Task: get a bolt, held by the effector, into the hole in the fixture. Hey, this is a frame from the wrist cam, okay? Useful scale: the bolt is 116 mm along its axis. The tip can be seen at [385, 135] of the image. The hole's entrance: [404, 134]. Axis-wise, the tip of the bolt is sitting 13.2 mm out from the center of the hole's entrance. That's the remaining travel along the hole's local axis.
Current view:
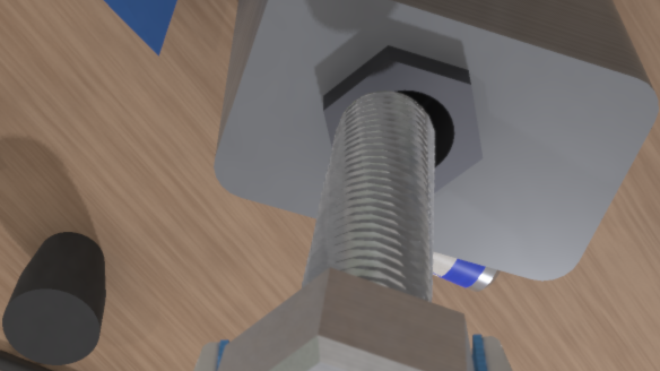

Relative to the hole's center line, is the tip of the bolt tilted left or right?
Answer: Right
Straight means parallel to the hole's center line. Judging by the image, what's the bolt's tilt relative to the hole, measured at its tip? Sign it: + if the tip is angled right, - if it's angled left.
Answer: 4°
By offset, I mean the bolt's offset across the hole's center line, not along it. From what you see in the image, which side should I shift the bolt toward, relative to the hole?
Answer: The right
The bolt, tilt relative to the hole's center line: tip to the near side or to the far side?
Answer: Far side
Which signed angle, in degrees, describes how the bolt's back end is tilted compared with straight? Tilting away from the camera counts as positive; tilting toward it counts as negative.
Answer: -10°
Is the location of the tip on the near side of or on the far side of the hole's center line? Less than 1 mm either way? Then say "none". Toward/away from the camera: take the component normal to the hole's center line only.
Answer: Near side
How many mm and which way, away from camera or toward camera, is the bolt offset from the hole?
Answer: 7.9 mm toward the camera.
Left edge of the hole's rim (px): [353, 139]
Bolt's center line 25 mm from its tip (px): [379, 182]
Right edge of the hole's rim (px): [454, 130]
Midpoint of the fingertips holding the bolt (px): [351, 352]
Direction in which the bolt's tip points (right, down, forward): [0.07, -0.38, 0.92]
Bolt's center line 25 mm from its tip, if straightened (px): [390, 203]
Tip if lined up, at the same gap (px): [407, 167]
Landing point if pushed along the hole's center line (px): [382, 104]
